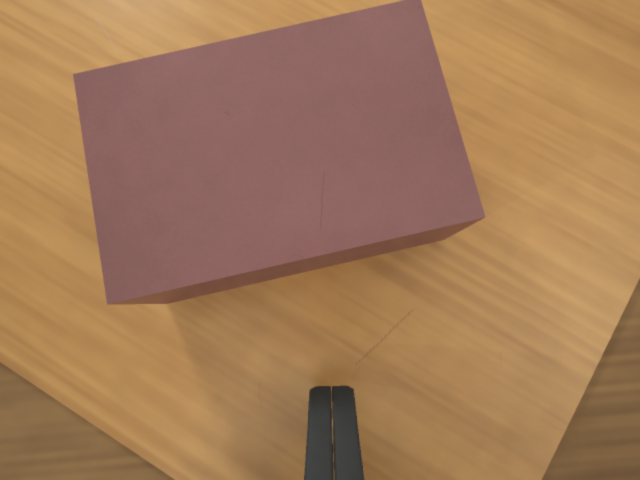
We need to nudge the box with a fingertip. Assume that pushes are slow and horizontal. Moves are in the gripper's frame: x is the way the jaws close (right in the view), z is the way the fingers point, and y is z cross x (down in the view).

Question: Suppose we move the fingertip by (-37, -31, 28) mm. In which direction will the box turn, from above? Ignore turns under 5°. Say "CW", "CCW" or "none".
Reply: CW
